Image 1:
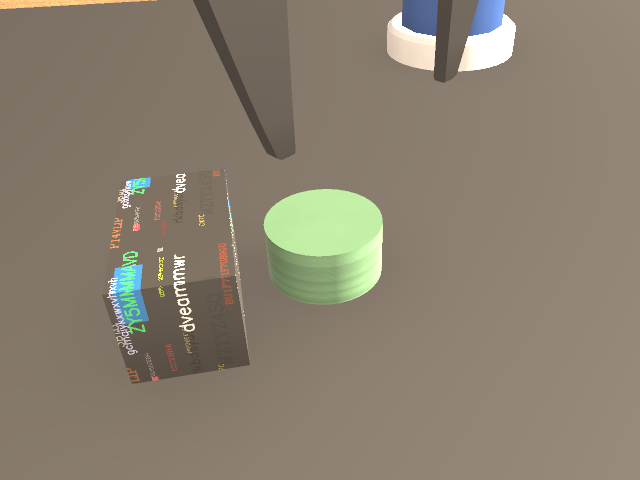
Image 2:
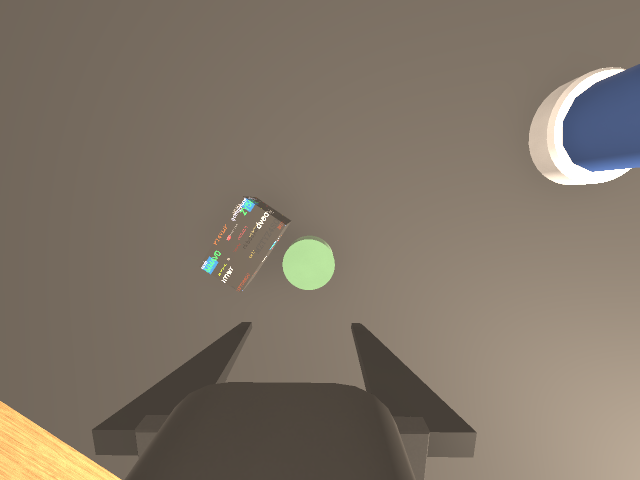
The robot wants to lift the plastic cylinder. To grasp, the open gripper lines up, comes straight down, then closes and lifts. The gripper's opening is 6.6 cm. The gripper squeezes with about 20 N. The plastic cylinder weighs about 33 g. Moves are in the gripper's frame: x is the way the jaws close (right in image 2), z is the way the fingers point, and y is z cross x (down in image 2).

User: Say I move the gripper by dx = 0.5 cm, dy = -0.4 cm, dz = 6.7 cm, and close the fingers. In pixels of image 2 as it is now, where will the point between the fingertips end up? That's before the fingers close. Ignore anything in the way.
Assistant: (312, 284)

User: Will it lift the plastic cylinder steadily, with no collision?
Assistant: No.
